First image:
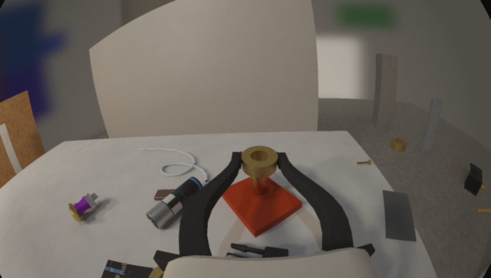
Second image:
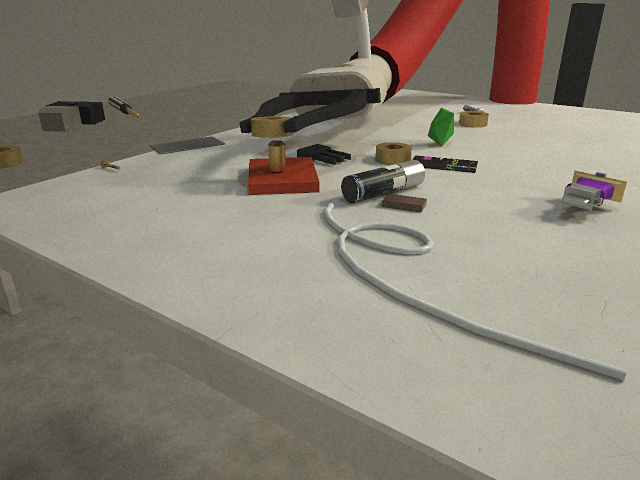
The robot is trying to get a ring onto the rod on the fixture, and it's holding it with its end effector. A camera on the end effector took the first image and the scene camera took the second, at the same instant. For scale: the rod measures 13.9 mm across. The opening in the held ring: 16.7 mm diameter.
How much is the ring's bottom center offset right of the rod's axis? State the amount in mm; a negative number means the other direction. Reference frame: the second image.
-3.2
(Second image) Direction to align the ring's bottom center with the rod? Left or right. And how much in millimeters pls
Right, 3.2 mm
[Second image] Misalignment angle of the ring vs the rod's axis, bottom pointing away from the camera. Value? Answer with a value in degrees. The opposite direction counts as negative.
-7
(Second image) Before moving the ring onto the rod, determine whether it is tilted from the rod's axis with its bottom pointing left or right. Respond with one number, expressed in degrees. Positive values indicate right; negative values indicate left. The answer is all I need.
0
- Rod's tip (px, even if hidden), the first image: [257, 172]
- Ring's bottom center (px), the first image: [259, 166]
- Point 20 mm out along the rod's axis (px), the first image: [255, 155]
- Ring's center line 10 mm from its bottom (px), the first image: [259, 158]
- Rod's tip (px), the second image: [276, 141]
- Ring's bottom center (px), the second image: [272, 134]
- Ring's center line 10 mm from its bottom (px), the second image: [271, 122]
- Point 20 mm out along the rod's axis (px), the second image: [275, 117]
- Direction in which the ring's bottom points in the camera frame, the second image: [0.01, 0.95, 0.33]
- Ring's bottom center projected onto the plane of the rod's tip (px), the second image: [272, 142]
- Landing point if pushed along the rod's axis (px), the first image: [259, 171]
